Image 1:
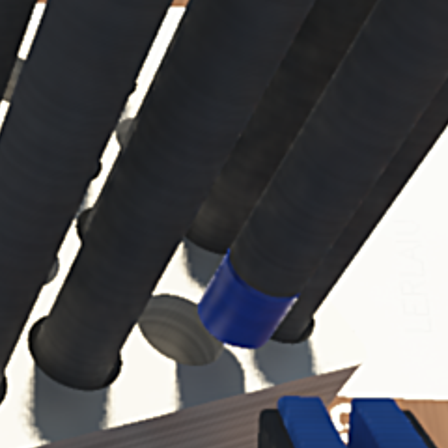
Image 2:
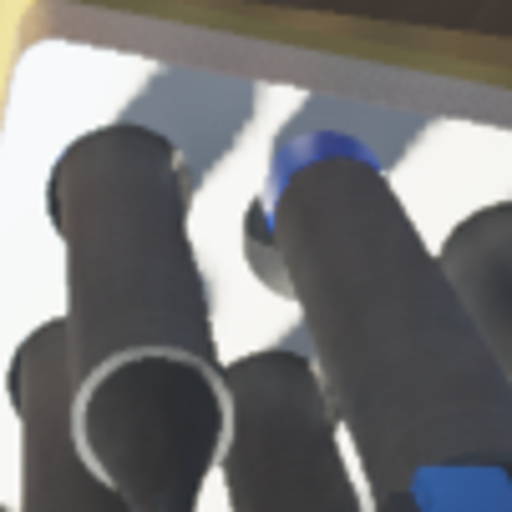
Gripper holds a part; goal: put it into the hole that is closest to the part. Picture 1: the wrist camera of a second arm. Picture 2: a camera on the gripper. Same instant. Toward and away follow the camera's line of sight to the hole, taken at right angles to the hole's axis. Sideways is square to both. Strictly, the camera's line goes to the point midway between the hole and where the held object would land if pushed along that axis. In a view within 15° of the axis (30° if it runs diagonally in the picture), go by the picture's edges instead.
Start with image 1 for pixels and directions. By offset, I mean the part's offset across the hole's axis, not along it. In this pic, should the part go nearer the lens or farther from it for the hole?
Farther
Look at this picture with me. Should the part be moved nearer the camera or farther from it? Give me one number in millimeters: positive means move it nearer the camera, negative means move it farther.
-2.6 mm
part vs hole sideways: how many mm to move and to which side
7.0 mm, left
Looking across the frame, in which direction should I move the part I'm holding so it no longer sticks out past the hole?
To the left.
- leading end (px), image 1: (231, 322)
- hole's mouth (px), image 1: (180, 328)
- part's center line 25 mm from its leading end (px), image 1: (299, 216)
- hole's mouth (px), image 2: (314, 234)
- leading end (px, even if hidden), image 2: (322, 189)
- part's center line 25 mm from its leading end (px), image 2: (350, 246)
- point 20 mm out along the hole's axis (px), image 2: (334, 280)
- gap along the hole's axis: 9.3 mm
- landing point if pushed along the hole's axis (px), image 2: (313, 170)
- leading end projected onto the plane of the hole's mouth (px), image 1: (209, 357)
